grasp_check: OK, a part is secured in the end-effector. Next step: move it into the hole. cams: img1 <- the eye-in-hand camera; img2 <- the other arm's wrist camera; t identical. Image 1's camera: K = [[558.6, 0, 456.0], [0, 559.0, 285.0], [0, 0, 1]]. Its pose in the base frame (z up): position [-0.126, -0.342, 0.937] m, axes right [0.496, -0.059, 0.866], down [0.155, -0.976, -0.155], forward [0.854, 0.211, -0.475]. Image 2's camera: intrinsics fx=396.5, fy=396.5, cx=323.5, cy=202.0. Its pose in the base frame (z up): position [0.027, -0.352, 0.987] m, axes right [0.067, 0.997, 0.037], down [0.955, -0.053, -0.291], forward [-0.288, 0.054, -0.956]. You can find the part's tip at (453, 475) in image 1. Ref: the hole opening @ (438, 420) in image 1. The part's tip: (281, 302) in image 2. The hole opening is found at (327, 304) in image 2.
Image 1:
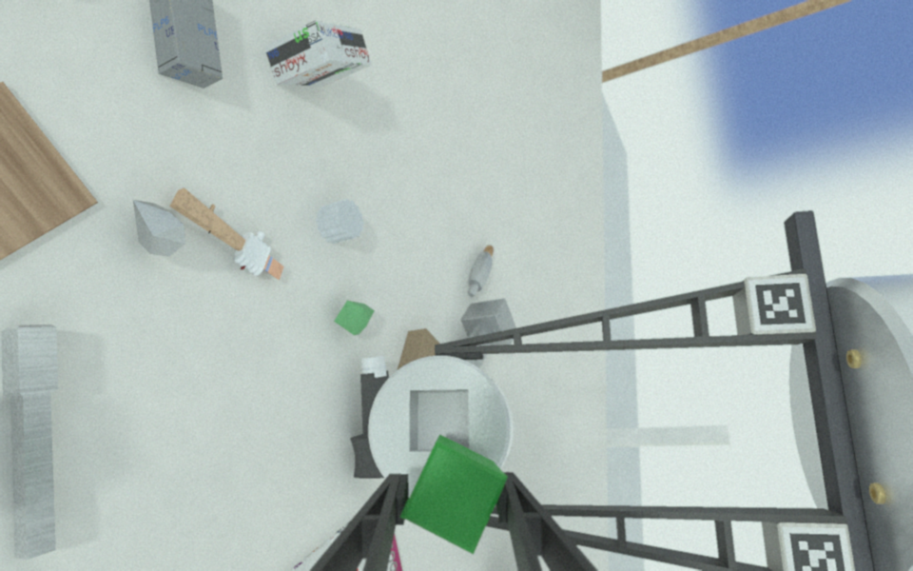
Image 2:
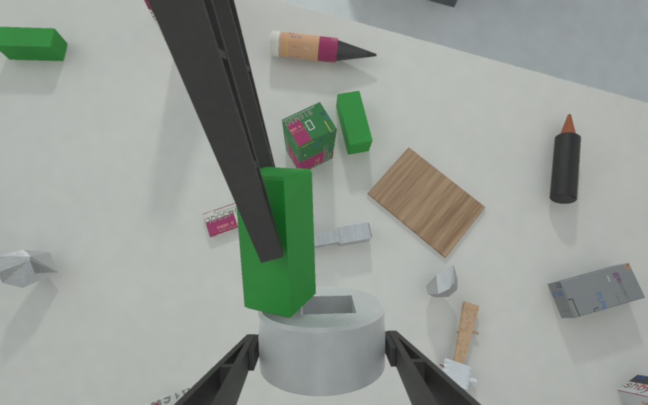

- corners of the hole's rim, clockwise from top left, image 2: (302, 296), (351, 295), (356, 313), (300, 314)
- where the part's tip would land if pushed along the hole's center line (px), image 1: (454, 474)
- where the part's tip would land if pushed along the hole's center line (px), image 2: (281, 310)
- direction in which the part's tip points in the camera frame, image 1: [-0.01, 0.22, 0.97]

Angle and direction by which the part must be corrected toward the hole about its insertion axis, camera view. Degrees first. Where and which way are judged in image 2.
26° counterclockwise

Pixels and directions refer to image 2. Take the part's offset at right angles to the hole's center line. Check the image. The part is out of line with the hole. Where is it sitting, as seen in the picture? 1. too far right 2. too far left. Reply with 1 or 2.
2

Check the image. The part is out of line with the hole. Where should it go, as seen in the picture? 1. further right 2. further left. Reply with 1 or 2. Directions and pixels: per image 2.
1
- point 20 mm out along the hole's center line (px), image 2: (326, 247)
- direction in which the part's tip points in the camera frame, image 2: [0.03, 0.97, 0.23]

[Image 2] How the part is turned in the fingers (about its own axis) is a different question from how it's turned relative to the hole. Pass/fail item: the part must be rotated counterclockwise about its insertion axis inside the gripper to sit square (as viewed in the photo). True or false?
True

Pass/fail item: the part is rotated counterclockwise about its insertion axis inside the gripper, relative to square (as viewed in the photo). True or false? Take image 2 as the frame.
False

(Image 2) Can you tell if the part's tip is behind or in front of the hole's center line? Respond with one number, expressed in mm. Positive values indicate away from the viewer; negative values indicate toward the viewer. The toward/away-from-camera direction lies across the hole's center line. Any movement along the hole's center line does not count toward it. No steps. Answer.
-4.0
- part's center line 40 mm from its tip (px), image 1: (454, 494)

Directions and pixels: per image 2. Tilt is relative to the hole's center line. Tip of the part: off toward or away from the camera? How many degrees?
Away, 9°

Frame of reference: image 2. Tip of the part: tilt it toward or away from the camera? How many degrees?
Toward, 9°
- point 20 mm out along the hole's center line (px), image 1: (425, 420)
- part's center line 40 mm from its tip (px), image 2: (274, 184)
